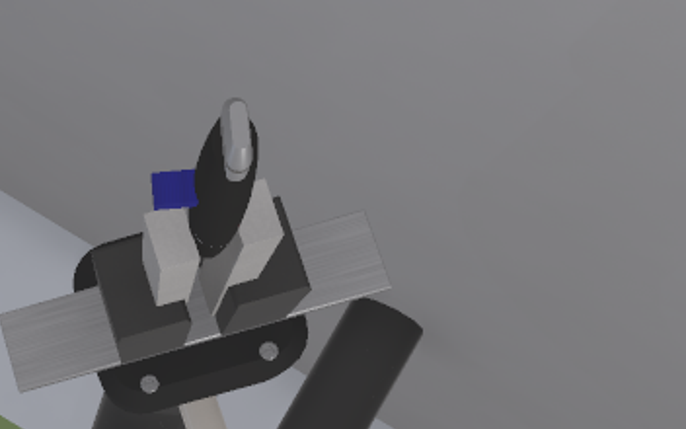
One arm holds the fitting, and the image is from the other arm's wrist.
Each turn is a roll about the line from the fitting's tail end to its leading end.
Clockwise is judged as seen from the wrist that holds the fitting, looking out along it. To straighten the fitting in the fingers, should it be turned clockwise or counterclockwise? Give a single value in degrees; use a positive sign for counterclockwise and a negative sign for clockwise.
-12

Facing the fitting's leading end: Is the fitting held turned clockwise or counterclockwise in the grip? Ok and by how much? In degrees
clockwise, 12°

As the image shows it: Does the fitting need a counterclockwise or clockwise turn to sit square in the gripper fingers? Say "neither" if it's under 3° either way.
counterclockwise
